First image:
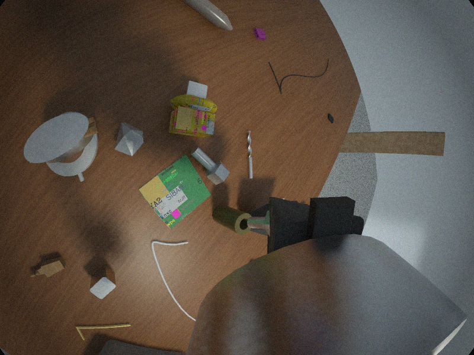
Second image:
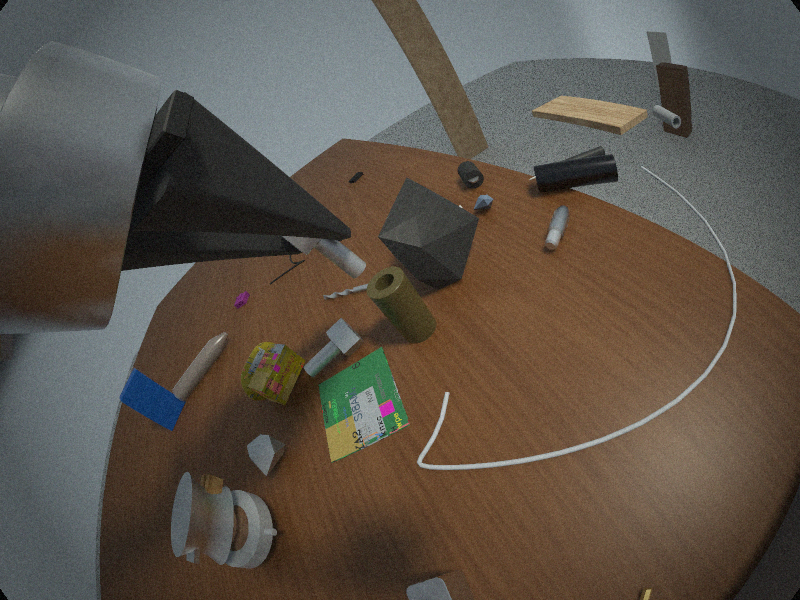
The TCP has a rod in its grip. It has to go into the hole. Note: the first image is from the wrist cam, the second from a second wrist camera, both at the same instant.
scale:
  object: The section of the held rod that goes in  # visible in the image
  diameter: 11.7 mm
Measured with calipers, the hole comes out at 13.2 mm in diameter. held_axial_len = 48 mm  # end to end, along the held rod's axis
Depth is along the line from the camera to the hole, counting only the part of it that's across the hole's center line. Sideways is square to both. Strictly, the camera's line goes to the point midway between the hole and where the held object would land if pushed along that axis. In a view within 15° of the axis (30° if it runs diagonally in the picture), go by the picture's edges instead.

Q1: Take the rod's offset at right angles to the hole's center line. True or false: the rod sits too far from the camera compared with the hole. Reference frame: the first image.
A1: False
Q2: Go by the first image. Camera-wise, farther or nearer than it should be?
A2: Nearer
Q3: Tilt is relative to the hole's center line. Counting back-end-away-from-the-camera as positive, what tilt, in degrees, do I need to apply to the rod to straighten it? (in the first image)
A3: 8 degrees
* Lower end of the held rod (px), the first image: [251, 222]
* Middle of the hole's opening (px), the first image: [244, 224]
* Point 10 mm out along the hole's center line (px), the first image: [250, 226]
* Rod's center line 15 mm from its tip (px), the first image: [261, 222]
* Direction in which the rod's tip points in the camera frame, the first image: [-0.56, 0.19, 0.81]
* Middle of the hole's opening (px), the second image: [384, 281]
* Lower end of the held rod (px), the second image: [359, 270]
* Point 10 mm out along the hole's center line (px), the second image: [375, 270]
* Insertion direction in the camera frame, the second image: [0.47, 0.61, 0.64]
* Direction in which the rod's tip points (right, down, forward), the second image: [0.68, 0.54, 0.50]
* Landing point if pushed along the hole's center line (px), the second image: [373, 287]
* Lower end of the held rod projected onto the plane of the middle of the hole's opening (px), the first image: [242, 218]
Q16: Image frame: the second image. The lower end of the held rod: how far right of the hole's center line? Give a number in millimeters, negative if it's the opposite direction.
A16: -7.5
